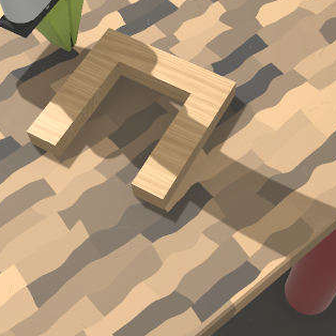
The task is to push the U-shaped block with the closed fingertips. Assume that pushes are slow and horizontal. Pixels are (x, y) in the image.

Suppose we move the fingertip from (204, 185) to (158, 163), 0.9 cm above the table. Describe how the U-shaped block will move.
It slides, and turns clockwise by about 10° (seen from above).

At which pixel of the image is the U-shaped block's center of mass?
(141, 103)

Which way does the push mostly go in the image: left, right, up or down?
left
